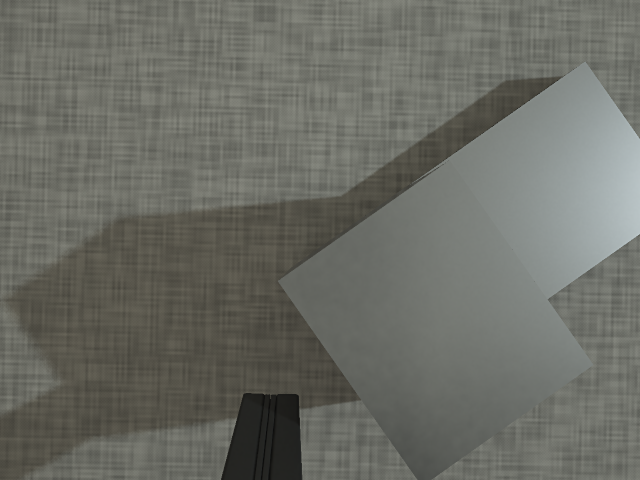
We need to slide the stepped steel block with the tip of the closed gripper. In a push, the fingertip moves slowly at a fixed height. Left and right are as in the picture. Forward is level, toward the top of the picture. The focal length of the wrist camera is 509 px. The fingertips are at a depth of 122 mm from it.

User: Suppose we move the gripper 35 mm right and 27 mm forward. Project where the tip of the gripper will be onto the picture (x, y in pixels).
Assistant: (418, 296)

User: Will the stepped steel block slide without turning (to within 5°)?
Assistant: Yes

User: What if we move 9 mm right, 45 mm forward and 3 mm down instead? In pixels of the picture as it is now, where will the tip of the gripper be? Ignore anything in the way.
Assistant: (309, 223)

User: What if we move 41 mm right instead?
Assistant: (441, 410)
